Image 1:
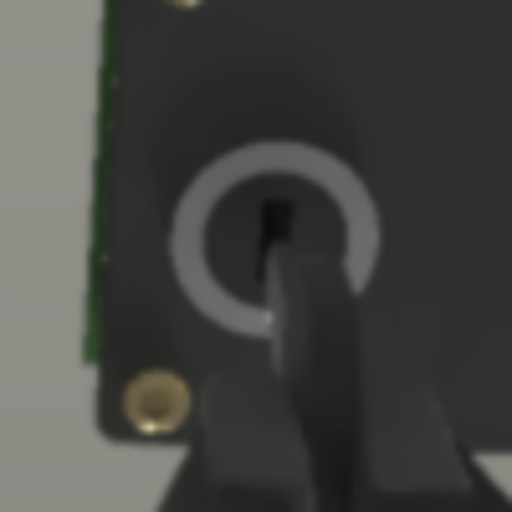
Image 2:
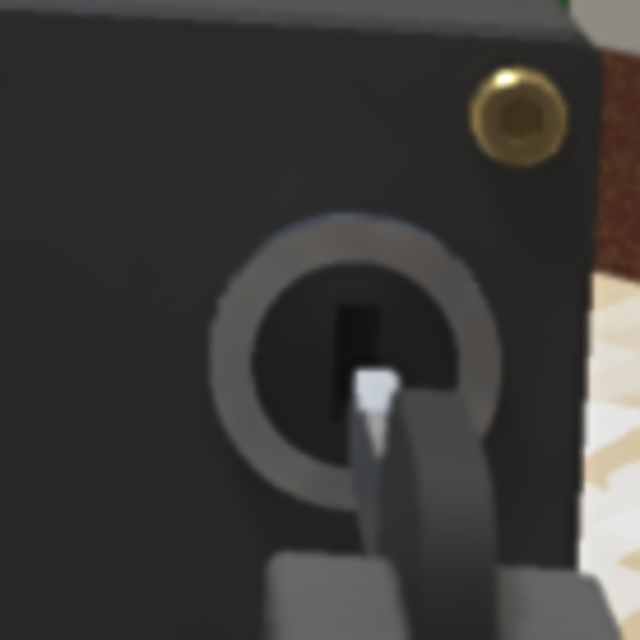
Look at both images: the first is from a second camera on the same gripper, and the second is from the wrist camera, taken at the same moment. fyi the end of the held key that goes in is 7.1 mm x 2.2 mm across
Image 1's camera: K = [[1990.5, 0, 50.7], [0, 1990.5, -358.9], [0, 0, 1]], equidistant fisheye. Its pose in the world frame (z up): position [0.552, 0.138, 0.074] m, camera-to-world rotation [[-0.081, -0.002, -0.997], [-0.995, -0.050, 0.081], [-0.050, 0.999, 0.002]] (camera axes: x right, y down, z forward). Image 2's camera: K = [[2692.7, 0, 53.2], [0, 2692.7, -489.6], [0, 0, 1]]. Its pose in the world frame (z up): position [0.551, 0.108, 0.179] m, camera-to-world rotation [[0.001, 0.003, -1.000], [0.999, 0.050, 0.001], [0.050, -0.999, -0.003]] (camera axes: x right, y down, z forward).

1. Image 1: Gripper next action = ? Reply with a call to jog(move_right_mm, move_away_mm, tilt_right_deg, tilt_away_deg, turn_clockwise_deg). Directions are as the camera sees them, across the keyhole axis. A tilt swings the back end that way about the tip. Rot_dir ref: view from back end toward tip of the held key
jog(0.2, -0.1, 0, 0, 0)
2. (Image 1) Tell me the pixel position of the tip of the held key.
(279, 272)
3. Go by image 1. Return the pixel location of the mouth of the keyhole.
(275, 240)
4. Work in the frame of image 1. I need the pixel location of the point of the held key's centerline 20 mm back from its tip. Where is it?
(297, 354)
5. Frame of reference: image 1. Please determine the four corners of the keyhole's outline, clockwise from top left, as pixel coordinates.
(262, 198), (294, 200), (287, 282), (256, 281)
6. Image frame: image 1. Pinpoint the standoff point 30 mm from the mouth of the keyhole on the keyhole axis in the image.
(302, 359)
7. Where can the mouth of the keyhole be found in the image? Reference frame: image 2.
(355, 364)
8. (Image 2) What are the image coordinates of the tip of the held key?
(369, 408)
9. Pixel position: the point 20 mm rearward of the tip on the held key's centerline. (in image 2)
(400, 536)
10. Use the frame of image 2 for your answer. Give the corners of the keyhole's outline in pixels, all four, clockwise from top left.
(335, 302), (380, 305), (374, 427), (329, 424)
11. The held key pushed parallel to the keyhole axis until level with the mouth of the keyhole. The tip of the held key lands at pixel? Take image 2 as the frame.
(358, 362)
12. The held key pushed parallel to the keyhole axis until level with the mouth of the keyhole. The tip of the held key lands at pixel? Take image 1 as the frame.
(272, 242)
